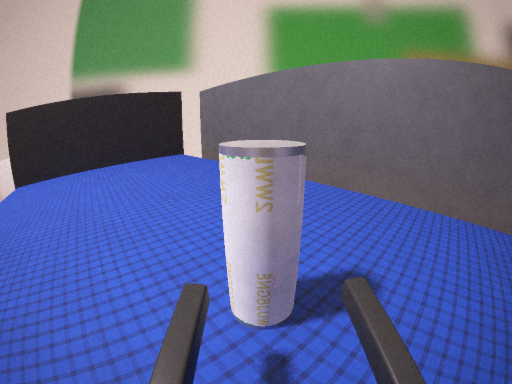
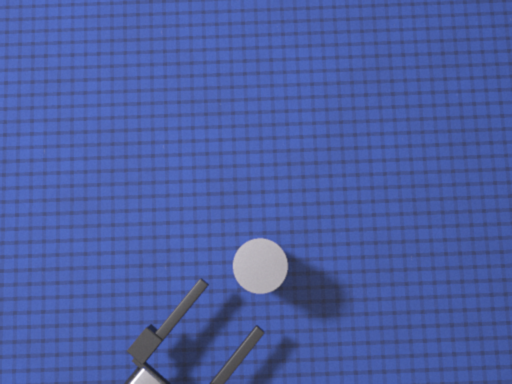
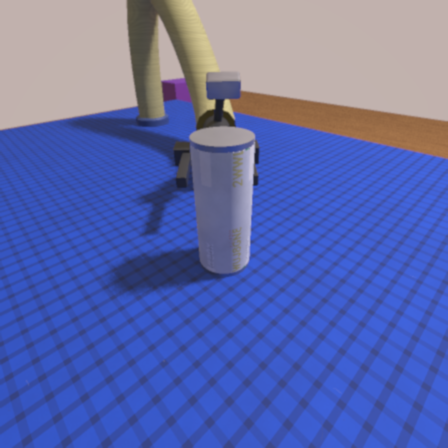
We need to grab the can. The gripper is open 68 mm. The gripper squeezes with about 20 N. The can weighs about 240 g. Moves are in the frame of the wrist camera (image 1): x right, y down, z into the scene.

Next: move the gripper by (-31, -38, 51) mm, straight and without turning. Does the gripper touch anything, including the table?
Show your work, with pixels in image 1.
Path of the gripper's tip: (277, 293) to (227, 210)
Height above the table: 67 mm to 88 mm
After 46 mm, a finger hits the can at (297, 226).
Answer: Yes.

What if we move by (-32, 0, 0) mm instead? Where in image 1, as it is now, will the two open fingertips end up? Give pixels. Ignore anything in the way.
(152, 287) and (282, 292)

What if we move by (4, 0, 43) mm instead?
(227, 266) and (325, 263)

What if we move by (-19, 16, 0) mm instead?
(177, 316) and (305, 317)

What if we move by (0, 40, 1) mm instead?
(214, 351) and (331, 345)
